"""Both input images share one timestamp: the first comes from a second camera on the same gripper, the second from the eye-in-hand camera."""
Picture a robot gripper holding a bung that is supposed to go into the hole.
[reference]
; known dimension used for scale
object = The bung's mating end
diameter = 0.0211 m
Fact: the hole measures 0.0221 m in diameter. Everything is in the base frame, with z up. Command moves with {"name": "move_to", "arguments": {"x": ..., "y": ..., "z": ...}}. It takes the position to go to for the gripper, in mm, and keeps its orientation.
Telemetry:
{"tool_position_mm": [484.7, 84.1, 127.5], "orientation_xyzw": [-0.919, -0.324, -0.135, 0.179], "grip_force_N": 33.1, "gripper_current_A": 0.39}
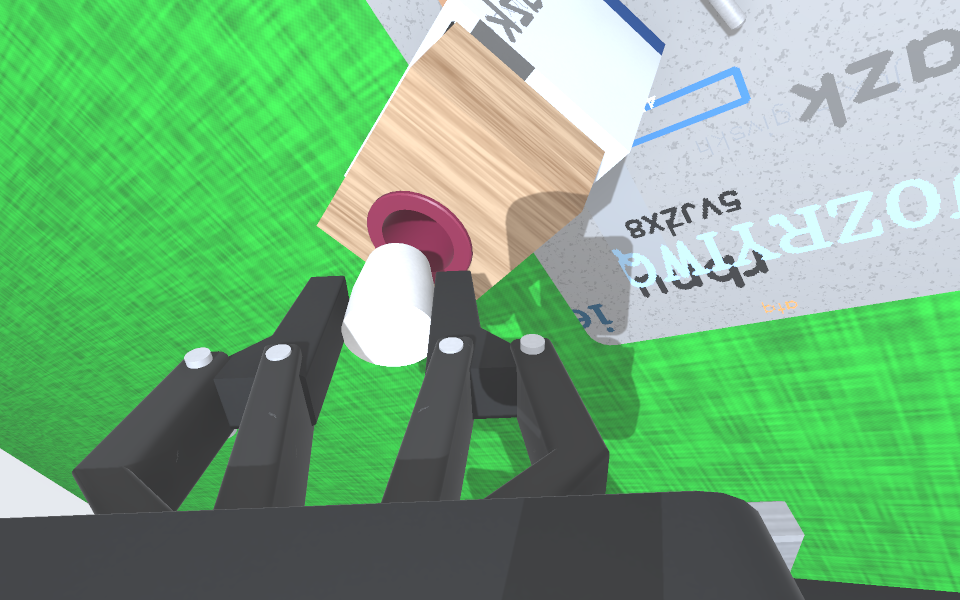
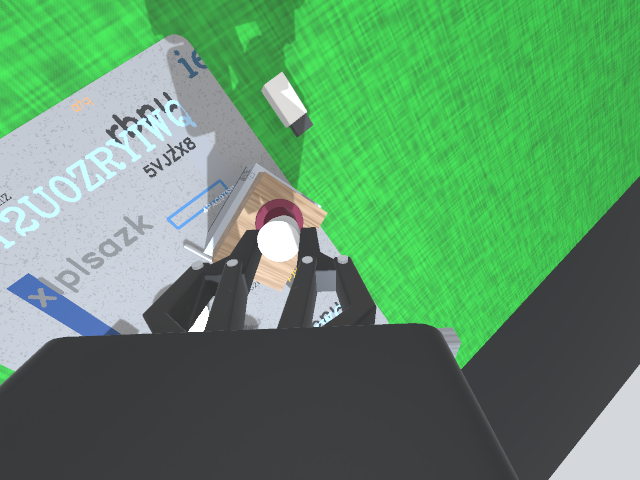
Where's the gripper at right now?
[484.7, 84.1, 127.5]
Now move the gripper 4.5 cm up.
{"name": "move_to", "arguments": {"x": 484.7, "y": 84.1, "z": 172.5}}
